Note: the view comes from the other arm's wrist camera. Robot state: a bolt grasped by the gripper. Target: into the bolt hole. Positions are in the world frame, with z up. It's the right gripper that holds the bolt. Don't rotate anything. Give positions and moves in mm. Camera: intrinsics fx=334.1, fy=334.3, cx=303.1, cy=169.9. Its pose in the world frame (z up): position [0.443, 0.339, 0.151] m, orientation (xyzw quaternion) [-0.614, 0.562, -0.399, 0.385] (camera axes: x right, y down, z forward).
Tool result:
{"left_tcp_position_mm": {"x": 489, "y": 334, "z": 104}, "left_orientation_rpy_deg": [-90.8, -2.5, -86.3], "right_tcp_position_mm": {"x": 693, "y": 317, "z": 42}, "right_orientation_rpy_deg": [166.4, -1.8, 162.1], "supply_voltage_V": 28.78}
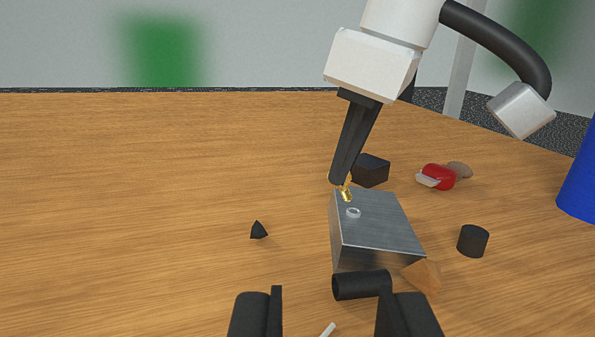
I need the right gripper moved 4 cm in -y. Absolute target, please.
{"x": 693, "y": 277, "z": 42}
